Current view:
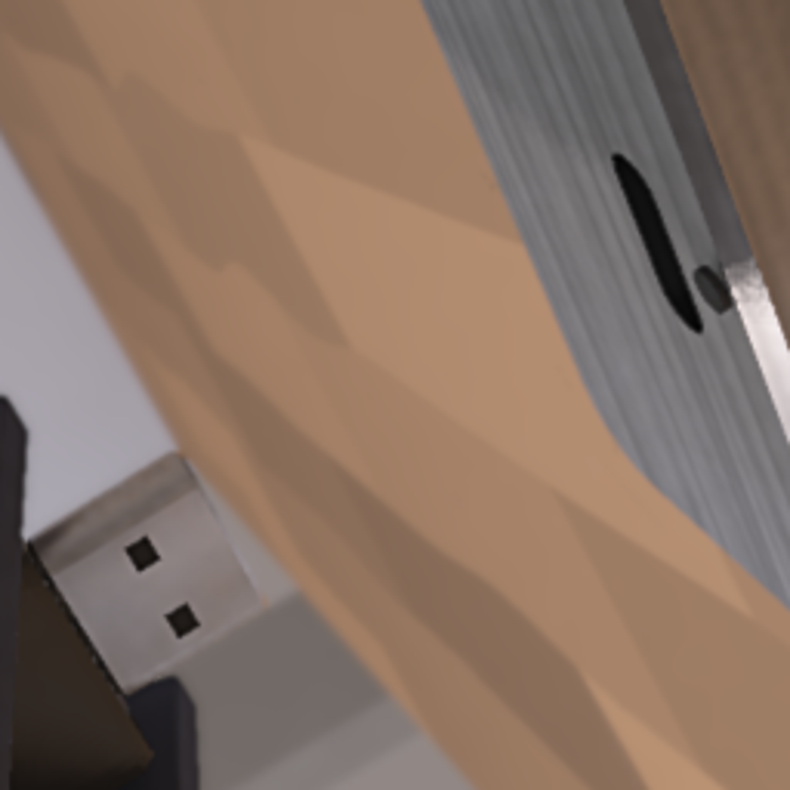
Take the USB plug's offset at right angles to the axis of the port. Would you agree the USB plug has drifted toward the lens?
Yes

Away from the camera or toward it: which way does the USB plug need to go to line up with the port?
away

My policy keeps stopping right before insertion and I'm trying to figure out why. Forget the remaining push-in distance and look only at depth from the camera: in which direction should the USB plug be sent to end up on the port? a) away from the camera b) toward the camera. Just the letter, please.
a

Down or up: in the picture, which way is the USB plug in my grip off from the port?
down

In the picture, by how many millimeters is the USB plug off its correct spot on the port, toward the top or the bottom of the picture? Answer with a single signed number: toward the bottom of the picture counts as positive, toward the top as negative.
+0.9 mm

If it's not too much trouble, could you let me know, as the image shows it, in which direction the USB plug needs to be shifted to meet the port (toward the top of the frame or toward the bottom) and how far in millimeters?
Toward the top of the frame, 0.9 mm
